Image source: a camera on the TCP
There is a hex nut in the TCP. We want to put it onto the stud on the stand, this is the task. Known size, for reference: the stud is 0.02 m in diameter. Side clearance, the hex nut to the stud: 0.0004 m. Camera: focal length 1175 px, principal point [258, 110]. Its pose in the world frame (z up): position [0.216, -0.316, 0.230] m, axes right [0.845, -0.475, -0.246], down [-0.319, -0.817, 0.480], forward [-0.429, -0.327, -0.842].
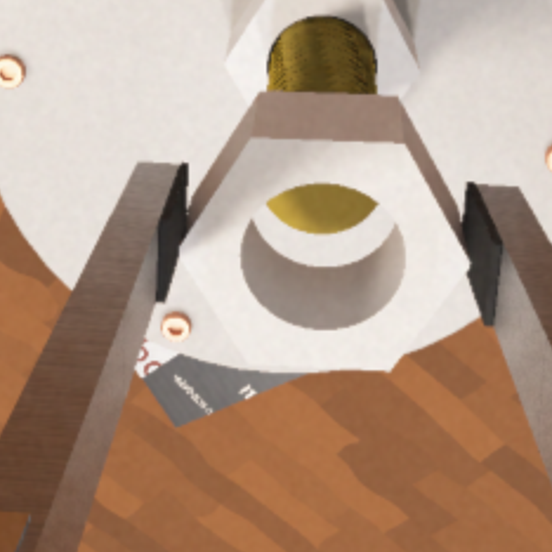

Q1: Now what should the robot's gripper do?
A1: Tilt the hex nut's tail end 2° further from the camera, pivoting on its leading end. Move the hex nut 4 mm further from the camera. Then guide it straight on.
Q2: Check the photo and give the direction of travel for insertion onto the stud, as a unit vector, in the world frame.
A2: [-0.22, 0.00, -0.97]
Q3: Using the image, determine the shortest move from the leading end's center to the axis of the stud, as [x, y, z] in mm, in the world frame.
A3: [-2.1, -3.3, 0.5]
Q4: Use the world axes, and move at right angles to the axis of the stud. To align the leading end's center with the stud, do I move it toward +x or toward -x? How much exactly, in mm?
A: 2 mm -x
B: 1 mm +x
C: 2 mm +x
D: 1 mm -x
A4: A
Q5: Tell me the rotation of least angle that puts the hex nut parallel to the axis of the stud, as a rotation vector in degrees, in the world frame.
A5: [2, 0, -1]
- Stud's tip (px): [321, 180]
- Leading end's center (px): [324, 200]
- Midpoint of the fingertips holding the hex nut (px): [324, 207]
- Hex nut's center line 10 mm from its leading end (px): [323, 233]
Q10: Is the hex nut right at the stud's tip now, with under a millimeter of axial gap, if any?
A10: No
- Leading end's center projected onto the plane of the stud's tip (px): [324, 157]
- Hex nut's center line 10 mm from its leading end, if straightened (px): [324, 235]
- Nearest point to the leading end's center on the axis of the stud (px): [321, 225]
